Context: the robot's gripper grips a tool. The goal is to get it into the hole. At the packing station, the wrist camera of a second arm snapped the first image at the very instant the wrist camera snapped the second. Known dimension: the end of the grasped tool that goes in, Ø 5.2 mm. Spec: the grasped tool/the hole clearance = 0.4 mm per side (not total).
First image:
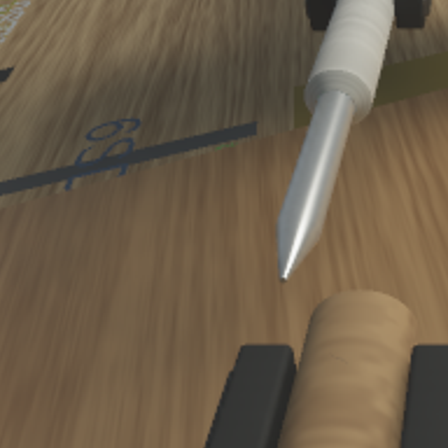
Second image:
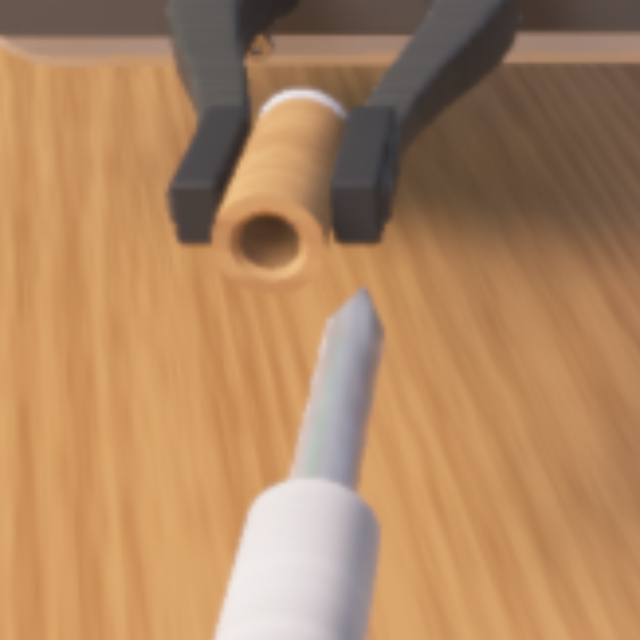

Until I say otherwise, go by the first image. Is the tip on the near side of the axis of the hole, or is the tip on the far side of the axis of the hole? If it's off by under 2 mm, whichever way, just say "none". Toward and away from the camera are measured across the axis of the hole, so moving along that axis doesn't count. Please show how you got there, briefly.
The first image: tip at (282, 280), hole at (364, 329)
The second image: tip at (363, 290), hole at (268, 245)
Let g be the gap along the axis, d the offset away from the first image's camera, and s the offset to the right in the first image
s ≈ -9.2 mm
In the first image it looks 3.7 mm out along the axis: 0.74 g - 0.67 d - 0.05 s = 3.7
In the second image it looks 1.1 mm out along the axis: 0.48 g + 0.69 d + 0.54 s = 1.1
Solving: g = 7.6 mm, d = 3.5 mm
Final answer: Far side
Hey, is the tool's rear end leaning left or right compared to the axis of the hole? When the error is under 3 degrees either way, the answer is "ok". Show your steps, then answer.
Tip at (282, 280)
50 mm back along its center line: (353, 47)
If it were straight, that would be at (353, 47)
The difference has a component of 0.0 px left
At about 6.6 px/mm, that's 0.0 / 6.6 = 0.0 mm
Its rear end leans asin(0.0 / 50) = 0° that way
Final answer: ok
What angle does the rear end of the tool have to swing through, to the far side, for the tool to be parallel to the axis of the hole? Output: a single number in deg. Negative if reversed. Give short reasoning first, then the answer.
Tip at (282, 280)
50 mm back along its center line: (353, 47)
If it were straight, that would be at (353, 47)
The difference has a component of 0.0 px to the far side
At about 5.57 px/mm, that's 0.0 / 5.57 = 0.0 mm
Its rear end leans asin(0.0 / 50) = 0° that way
Final answer: 0
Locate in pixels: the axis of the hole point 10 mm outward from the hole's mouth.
(377, 258)
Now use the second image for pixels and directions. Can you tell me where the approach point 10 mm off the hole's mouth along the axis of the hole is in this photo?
(251, 297)
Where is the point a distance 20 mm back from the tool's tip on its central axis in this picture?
(338, 412)
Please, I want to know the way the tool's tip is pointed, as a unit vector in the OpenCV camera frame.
[0.02, -0.52, 0.85]
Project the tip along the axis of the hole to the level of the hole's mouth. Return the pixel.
(371, 252)
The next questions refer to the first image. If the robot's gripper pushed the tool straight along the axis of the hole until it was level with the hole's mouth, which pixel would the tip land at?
(266, 335)
